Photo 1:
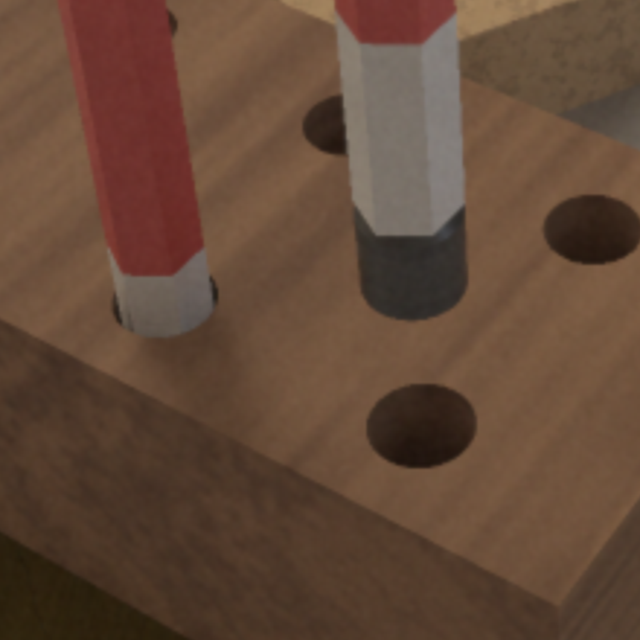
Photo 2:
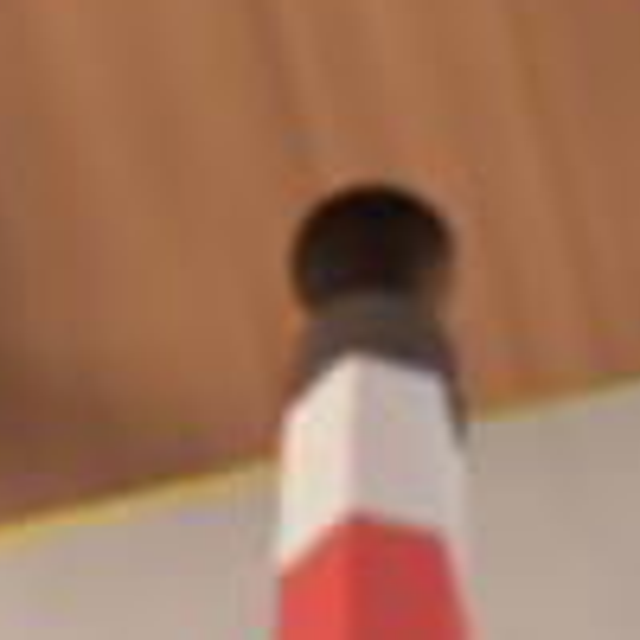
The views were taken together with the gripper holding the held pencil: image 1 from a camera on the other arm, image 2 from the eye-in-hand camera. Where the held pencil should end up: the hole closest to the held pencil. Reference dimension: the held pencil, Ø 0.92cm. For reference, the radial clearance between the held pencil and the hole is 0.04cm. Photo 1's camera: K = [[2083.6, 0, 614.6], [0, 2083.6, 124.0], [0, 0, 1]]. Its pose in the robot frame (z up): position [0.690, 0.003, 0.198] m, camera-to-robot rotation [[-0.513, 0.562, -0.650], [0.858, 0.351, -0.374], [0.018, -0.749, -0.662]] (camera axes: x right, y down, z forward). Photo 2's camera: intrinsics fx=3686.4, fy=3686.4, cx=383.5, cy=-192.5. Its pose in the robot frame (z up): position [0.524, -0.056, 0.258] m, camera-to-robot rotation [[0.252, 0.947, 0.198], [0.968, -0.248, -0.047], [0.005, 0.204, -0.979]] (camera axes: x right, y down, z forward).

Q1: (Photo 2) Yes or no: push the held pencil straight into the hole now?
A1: Yes. It's lined up and straight, so guide it straight in.
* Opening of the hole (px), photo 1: (421, 425)
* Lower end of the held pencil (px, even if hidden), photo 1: (414, 289)
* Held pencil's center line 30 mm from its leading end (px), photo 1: (395, 12)
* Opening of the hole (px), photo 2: (374, 265)
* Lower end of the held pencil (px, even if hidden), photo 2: (375, 367)
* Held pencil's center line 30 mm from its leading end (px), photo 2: (373, 598)
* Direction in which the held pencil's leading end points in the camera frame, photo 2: [0.00, -0.20, 0.98]
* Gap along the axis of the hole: 17 mm
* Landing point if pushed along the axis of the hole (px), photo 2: (374, 261)
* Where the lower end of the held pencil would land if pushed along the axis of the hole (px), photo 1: (423, 424)
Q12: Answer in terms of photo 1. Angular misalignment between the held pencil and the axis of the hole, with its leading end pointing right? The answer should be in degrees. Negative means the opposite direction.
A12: 0
